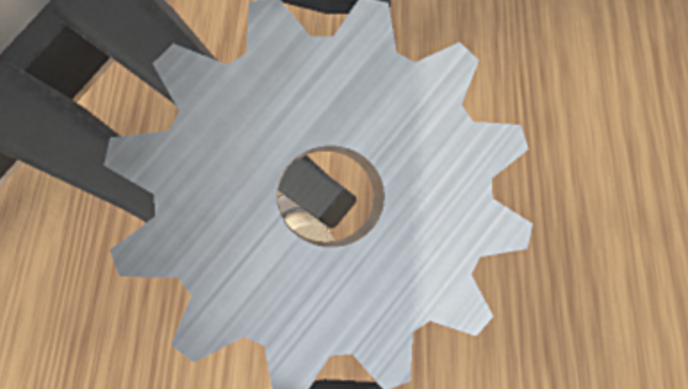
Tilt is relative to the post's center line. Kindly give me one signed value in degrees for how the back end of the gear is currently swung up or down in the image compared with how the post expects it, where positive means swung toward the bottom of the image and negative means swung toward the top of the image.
-2.3°
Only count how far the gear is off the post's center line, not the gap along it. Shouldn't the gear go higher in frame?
No
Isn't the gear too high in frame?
Yes
